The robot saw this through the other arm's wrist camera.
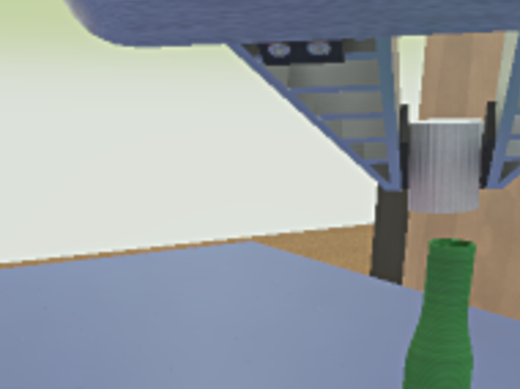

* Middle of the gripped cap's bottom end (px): (443, 207)
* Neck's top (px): (452, 242)
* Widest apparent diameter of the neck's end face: 47 px
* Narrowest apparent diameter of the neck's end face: 9 px
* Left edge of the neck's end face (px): (429, 240)
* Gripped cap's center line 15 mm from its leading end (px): (444, 155)
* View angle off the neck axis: 80 degrees
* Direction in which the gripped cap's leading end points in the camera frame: [0.04, 0.93, 0.36]
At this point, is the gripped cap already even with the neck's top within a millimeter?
No
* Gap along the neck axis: 10.8 mm
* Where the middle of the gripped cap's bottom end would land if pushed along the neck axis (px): (439, 244)
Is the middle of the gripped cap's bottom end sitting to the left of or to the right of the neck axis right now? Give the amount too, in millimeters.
Left, 4.0 mm
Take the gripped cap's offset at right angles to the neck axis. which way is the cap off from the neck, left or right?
left
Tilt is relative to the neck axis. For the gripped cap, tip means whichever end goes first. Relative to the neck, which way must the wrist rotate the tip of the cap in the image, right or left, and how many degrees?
Left, 4 degrees
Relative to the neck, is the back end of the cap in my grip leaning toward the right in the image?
No
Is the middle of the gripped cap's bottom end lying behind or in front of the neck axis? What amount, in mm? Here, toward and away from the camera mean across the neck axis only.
Can't tell exactly from this view: probably between 10.0 mm in front and 9.0 mm behind. A closer look or another angle would help.
